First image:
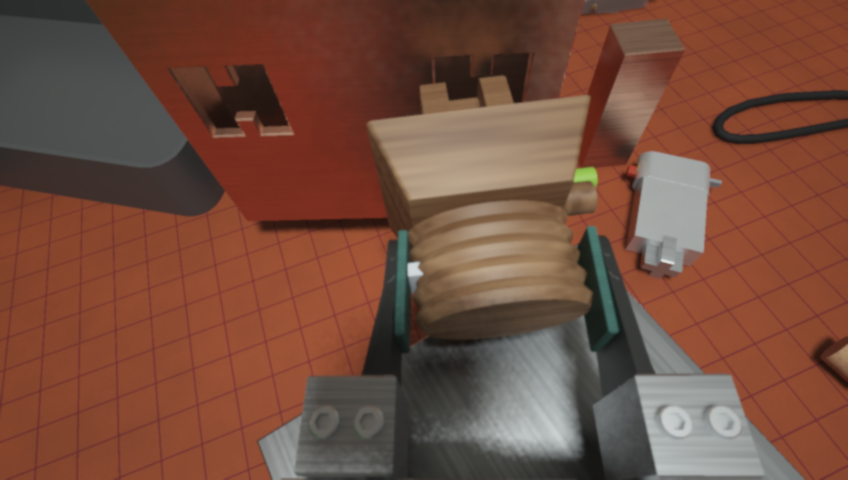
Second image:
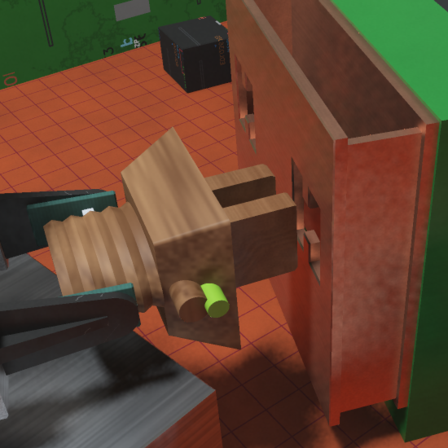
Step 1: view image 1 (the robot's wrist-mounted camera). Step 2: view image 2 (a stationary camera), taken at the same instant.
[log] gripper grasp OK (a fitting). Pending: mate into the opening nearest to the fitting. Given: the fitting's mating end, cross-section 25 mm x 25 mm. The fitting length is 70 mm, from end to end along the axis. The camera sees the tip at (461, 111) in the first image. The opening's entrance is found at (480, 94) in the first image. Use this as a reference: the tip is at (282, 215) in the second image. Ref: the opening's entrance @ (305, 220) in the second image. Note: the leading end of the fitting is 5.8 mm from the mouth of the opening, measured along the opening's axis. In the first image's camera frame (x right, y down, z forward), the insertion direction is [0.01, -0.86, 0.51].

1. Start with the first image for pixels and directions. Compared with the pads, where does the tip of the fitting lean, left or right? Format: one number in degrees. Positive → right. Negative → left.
-7

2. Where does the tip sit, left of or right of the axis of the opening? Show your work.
Tip at (461, 111), opening at (480, 94)
Gap along the axis ≈ 5.8 mm
Pushed straight in, it lands at (460, 98)
Its miss has a component of 19.9 px left
Scale that way ≈ 3.15 px/mm
Offset = 19.9 / 3.15 = 6.3 mm
=> left

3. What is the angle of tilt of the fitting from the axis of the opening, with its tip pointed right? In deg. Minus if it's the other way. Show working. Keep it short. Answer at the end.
Tip at (461, 111)
50 mm back along its center line: (490, 248)
If it were straight, that would be at (467, 249)
The difference has a component of 22.7 px right
At about 3.9 px/mm, that's 22.7 / 3.9 = 5.8 mm
Its rear end leans asin(5.8 / 50) = 7° that way, so its tip points left
=> -7

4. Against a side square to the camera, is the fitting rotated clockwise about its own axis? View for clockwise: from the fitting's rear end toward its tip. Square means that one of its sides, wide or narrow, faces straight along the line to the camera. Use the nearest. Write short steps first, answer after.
Across its tip, its midline runs from (423, 115) to (498, 106)
Square to the camera, that would run from (424, 120) to (498, 101)
So it's rolled about 10° clockwise
=> yes

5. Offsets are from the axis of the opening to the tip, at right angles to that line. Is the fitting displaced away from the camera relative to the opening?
Yes

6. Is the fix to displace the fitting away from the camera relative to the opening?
No

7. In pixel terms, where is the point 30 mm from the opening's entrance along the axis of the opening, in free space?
(486, 168)

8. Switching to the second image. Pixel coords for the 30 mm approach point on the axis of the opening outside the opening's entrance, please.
(210, 239)

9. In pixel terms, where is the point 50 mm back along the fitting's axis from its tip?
(125, 257)

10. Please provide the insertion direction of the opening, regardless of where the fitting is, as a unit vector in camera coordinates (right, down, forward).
[0.95, -0.19, 0.23]

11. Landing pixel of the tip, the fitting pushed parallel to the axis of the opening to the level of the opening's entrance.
(299, 212)

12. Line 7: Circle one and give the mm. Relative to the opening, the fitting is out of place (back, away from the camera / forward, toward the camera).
Back, away from the camera, 5.6 mm

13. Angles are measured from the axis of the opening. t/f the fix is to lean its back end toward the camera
false

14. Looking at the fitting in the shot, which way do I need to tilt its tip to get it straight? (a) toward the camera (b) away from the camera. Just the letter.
a
